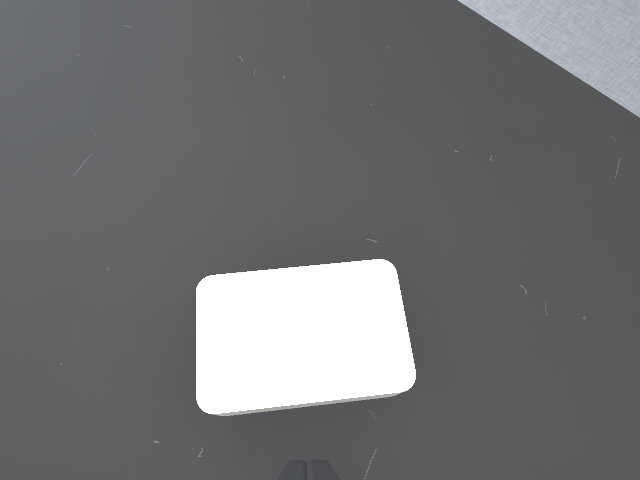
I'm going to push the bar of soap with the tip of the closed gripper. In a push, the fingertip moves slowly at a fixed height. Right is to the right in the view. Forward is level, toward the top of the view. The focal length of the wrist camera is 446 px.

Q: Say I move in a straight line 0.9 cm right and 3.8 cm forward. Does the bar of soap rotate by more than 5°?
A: Yes

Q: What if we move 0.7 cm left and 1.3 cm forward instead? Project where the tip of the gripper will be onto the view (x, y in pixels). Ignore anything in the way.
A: [290, 436]
